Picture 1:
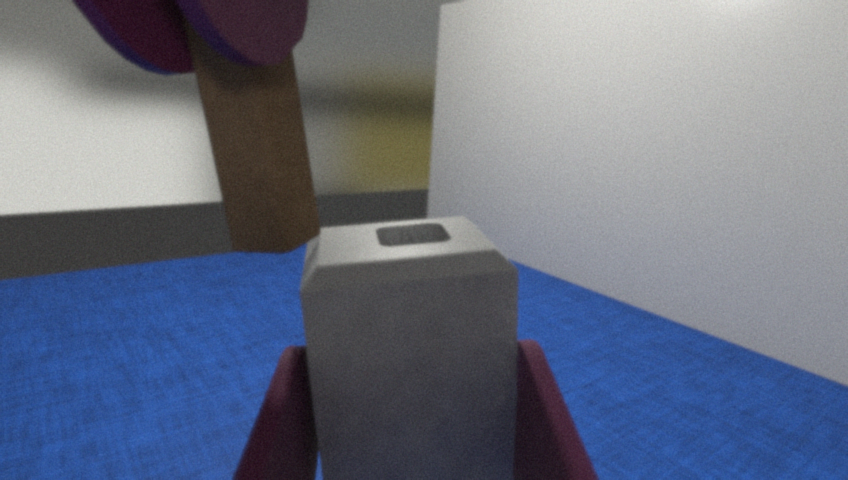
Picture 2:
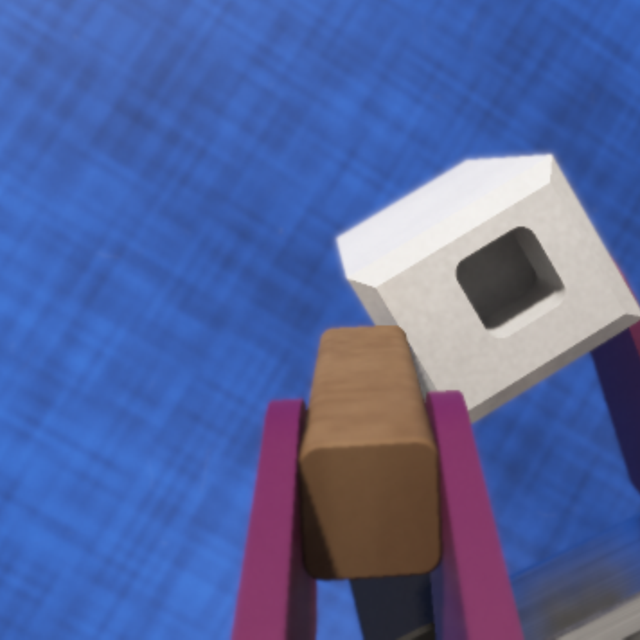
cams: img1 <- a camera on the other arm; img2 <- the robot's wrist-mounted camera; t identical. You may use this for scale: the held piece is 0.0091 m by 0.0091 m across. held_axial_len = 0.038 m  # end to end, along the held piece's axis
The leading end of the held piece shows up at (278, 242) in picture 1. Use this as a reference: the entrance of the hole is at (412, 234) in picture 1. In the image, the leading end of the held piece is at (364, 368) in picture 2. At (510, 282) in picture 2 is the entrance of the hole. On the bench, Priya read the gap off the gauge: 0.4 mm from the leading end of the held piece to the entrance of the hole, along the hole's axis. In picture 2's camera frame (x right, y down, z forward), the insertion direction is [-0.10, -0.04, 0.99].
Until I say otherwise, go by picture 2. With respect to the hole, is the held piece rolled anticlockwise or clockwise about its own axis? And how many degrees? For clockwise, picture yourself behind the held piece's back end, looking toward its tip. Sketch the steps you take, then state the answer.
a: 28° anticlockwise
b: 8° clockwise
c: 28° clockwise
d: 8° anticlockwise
Across its tip, its midline runs from (321, 370) to (407, 366)
Matched to the hole, that would run from (327, 390) to (401, 346)
So it's rolled about 28° clockwise
=> c
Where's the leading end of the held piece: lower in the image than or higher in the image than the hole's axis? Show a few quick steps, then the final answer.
Tip at (364, 368), hole at (510, 282)
Gap along the axis ≈ 0.4 mm
Pushed straight in, it lands at (364, 367)
Its miss has a component of 82.9 px toward the bottom of the picture
Scale that way ≈ 9.34 px/mm
Offset = 82.9 / 9.34 = 8.9 mm
=> Lower
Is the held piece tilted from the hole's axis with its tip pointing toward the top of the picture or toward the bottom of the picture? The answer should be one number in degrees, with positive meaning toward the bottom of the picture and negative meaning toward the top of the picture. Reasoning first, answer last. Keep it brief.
Tip at (364, 368)
30 mm back along its center line: (368, 466)
If it were straight, that would be at (384, 456)
The difference has a component of 9.3 px toward the bottom of the picture
At about 13.54 px/mm, that's 9.3 / 13.54 = 0.7 mm
Its back end leans asin(0.7 / 30) = 1° that way, so its tip points toward the top of the picture
=> -1
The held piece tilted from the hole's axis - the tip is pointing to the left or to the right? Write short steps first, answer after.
Tip at (364, 368)
30 mm back along its center line: (368, 466)
If it were straight, that would be at (384, 456)
The difference has a component of 16.0 px to the left
At about 13.7 px/mm, that's 16.0 / 13.7 = 1.2 mm
Its back end leans asin(1.2 / 30) = 2° that way, so its tip points to the right
=> Right
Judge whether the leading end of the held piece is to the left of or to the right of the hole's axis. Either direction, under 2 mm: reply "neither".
Left
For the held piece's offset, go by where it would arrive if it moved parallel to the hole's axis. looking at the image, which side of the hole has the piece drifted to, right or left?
left
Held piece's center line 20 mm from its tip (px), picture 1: (249, 86)
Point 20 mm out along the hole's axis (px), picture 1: (404, 82)
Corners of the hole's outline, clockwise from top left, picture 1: (374, 227), (439, 222), (454, 241), (380, 247)
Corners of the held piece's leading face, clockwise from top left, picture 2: (319, 328), (405, 323), (409, 408), (323, 413)
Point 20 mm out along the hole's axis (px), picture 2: (559, 310)
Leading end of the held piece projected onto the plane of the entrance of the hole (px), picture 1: (278, 245)
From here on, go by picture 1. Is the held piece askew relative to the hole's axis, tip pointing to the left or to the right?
Right
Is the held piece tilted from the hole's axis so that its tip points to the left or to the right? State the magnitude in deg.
Right, 3°
